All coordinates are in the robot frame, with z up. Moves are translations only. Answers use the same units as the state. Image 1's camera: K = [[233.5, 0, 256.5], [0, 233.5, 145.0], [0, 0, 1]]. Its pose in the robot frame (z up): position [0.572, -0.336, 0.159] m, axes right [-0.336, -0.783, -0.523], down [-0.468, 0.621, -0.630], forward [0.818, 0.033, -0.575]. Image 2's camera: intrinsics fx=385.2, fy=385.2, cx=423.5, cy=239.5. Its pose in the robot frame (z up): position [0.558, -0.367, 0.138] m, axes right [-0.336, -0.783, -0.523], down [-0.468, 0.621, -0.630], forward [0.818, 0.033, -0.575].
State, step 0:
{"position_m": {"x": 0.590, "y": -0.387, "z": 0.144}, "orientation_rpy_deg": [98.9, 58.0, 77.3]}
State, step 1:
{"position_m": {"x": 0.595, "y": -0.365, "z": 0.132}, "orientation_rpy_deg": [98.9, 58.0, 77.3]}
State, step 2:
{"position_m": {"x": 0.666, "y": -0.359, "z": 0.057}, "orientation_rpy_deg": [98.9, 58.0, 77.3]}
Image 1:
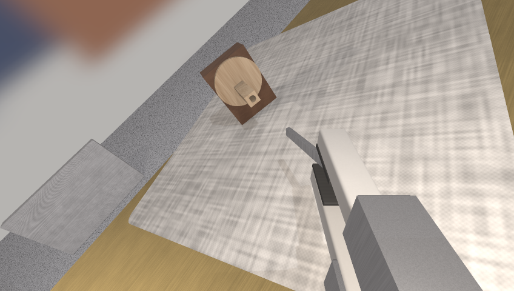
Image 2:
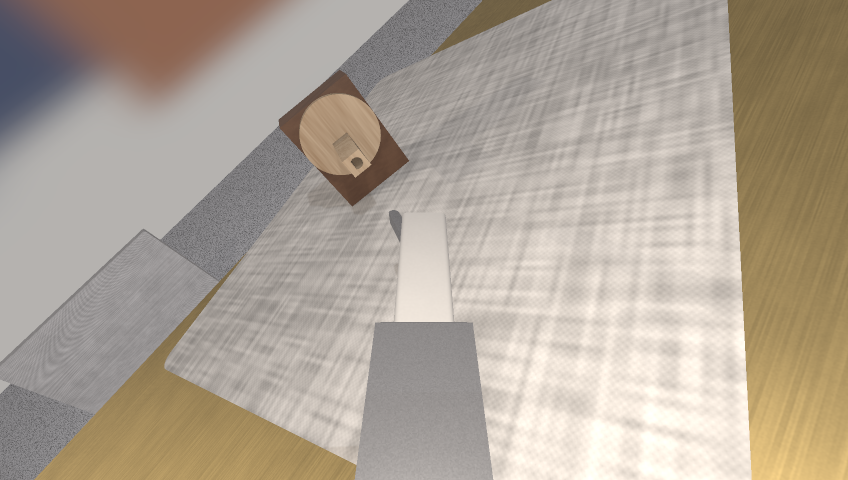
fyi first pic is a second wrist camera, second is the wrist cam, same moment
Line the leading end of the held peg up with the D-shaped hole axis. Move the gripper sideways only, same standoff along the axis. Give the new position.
{"x": 0.666, "y": -0.358, "z": 0.057}
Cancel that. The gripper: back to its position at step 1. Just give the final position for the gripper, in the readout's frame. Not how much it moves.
{"x": 0.595, "y": -0.365, "z": 0.132}
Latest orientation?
[98.9, 58.0, 77.3]
